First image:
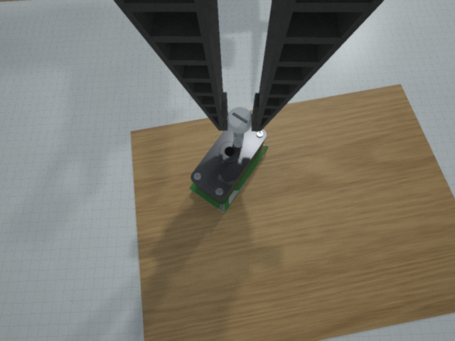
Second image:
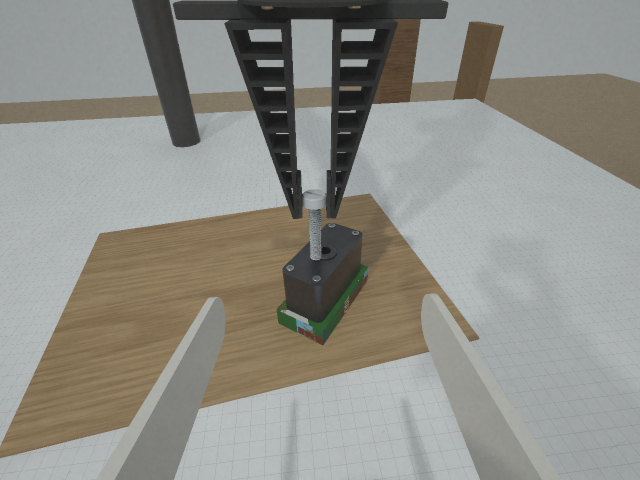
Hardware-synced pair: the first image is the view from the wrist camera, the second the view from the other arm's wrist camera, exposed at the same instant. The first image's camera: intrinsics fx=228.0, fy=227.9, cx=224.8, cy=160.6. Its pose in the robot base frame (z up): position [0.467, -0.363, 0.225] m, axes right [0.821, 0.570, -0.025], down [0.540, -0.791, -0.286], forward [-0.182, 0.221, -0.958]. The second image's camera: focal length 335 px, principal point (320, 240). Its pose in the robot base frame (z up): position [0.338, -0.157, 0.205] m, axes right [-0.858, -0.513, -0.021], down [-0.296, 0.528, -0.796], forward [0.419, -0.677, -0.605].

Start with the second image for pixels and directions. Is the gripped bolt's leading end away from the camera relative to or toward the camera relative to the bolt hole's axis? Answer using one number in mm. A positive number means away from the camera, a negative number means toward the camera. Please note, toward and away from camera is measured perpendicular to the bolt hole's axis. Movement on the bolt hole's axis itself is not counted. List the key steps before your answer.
The second image: leading end at (316, 257), bolt hole at (325, 250)
The first image: leading end at (238, 143), bolt hole at (229, 151)
Let g be the gap along the axis, d the offset away from the second image's camera, and s the offset to the right in the second image
s ≈ -6.4 mm
In the second image it looks -4.4 mm out along the axis: 0.78 g + 0.63 d + 0.01 s = -4.4
In the first image it looks 6.5 mm out along the axis: 0.33 g - 0.94 d + 0.06 s = 6.5
Solving: g = 0.3 mm, d = -7.2 mm
Final answer: -7.2
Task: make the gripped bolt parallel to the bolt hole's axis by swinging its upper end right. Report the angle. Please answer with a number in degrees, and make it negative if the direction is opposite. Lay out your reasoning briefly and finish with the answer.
Leading end at (316, 257)
30 mm back along its center line: (314, 219)
If it were straight, that would be at (314, 221)
The difference has a component of 0.1 px right
At about 1.56 px/mm, that's 0.1 / 1.56 = 0.1 mm
Its upper end leans asin(0.1 / 30) = 0° that way
Final answer: 0
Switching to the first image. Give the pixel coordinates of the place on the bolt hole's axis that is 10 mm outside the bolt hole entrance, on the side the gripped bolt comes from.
(229, 147)
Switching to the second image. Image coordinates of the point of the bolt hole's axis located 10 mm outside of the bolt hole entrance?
(324, 239)
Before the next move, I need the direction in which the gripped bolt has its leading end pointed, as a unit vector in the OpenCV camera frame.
[0.02, 0.83, 0.56]
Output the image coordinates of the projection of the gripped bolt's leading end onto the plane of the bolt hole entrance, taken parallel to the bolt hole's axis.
(316, 257)
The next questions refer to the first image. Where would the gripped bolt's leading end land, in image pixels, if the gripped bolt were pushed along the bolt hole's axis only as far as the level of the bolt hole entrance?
(238, 143)
